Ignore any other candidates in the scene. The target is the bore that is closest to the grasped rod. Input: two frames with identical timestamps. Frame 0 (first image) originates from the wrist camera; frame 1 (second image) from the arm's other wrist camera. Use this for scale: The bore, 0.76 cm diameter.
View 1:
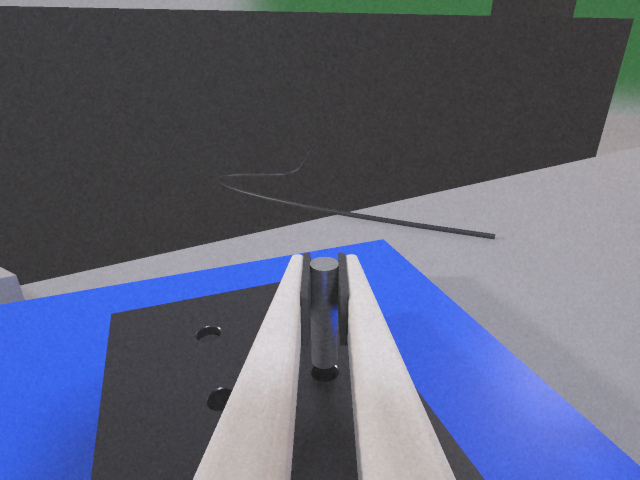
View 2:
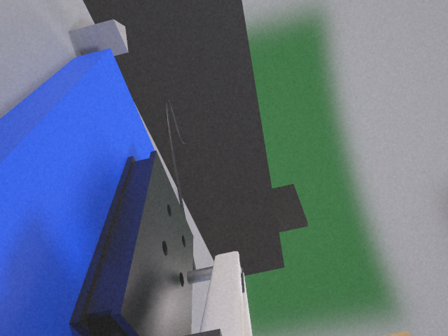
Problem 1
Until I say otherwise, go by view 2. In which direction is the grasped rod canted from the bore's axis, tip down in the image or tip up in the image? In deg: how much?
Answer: 0°
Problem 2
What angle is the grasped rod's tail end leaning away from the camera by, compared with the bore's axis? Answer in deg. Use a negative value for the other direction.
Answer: 0
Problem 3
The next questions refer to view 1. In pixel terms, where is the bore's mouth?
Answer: [324, 371]
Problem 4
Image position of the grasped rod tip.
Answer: [324, 359]
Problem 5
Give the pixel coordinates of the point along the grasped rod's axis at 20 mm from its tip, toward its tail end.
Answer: [324, 299]
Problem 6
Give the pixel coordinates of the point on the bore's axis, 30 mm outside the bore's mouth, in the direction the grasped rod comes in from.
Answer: [324, 280]
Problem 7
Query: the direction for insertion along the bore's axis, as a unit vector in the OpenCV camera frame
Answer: [0.00, 0.90, 0.43]
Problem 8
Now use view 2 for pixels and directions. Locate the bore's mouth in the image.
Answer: [181, 279]
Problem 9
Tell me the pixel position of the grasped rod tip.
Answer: [188, 277]
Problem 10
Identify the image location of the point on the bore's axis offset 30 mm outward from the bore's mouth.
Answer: [232, 269]
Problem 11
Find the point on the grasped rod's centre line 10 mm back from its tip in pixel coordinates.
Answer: [205, 274]
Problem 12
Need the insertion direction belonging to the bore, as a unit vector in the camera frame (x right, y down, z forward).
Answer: [-0.97, 0.22, 0.07]
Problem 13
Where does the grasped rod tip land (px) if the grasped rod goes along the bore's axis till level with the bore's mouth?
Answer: [181, 279]
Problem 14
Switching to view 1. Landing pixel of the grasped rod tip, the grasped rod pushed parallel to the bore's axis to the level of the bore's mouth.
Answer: [324, 371]
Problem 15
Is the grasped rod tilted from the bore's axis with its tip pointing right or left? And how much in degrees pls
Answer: 0°
